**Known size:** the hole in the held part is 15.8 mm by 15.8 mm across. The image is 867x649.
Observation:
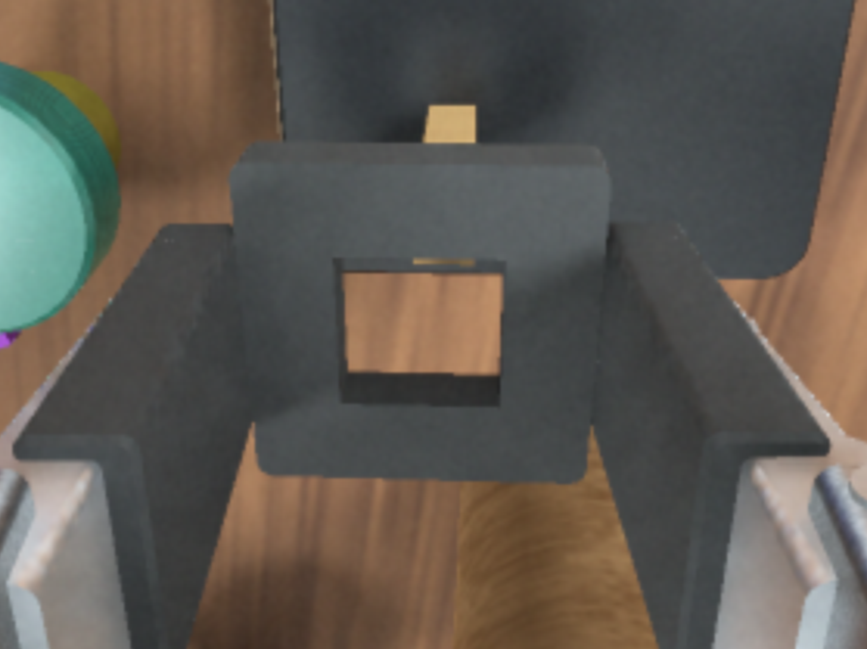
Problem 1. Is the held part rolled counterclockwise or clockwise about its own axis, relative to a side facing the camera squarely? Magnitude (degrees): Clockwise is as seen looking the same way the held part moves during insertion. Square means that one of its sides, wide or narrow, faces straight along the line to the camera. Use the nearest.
6 degrees counterclockwise

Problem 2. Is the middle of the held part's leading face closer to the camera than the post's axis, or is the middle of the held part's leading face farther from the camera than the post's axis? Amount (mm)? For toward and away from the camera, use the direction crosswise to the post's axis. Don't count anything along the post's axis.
4 mm farther

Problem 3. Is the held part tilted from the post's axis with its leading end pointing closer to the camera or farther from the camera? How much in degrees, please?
0 degrees

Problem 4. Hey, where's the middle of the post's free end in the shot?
[443, 236]

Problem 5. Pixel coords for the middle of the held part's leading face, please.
[422, 304]

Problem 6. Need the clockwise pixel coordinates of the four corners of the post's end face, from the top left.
[412, 207], [474, 208], [473, 264], [413, 263]

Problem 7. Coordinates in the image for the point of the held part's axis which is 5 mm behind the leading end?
[420, 327]

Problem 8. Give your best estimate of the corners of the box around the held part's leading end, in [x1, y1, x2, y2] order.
[242, 140, 604, 448]

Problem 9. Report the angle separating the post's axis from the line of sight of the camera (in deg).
22

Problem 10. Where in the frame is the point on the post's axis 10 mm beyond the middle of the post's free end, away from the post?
[440, 275]

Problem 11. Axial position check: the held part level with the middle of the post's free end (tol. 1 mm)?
No

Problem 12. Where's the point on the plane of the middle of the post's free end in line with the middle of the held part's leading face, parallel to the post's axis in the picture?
[426, 269]

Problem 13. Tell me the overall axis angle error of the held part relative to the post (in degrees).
0

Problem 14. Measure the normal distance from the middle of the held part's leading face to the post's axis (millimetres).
4
